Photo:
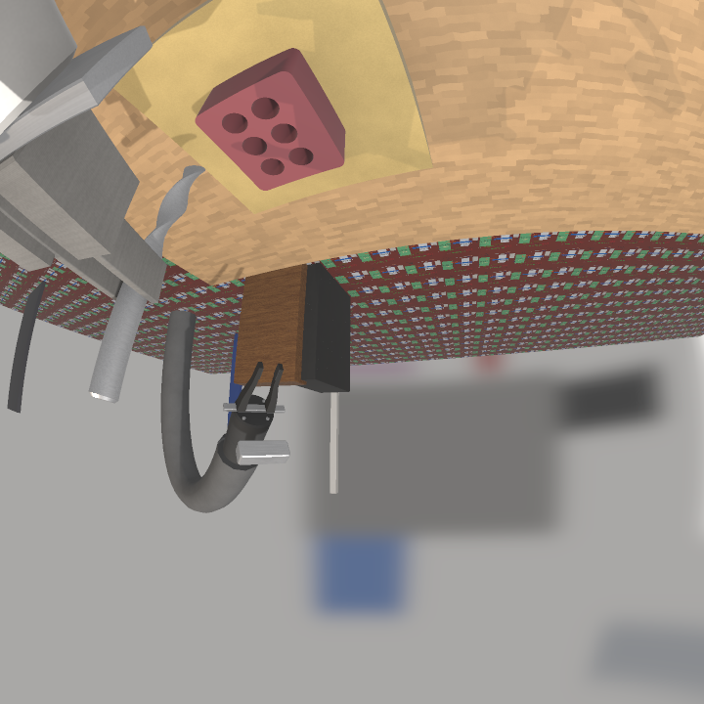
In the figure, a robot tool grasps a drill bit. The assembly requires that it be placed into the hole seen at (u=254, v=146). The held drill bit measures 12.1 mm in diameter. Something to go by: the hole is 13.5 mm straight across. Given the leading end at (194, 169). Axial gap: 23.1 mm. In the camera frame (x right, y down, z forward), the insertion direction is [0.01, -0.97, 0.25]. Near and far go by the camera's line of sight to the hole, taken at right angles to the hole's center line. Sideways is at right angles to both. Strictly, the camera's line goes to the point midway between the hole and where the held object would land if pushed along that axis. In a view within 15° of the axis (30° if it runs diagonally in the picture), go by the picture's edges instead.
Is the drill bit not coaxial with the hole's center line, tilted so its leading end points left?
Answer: no
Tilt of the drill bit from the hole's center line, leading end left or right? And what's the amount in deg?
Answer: right, 7.3°
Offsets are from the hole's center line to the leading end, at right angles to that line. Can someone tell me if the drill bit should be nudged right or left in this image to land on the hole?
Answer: It should be nudged right.
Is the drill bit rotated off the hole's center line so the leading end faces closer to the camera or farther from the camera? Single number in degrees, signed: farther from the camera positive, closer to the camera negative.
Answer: 0.3
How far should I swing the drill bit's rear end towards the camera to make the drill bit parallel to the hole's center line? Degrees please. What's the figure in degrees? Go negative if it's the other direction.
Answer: -0.3
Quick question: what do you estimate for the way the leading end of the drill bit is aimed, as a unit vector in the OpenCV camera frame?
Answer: [0.11, -0.94, 0.32]
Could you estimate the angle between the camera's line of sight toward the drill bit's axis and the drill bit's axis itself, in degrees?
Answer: 48.0°
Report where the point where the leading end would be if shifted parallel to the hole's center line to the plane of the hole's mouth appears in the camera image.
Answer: (207, 140)
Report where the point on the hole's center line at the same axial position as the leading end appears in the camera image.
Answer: (245, 175)
